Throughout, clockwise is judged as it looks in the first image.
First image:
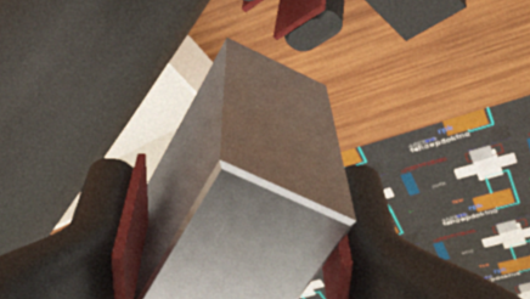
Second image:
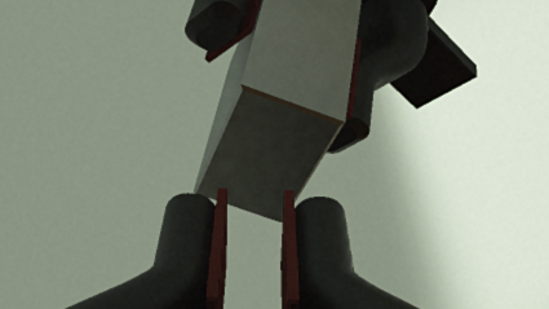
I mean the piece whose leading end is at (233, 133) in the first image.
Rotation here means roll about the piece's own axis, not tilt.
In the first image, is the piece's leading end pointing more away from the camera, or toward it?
Away
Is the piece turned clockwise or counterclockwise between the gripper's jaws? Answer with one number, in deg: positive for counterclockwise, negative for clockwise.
-26.0
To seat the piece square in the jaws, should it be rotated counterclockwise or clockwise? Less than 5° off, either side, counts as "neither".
Counterclockwise
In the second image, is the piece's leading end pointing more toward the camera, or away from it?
Toward
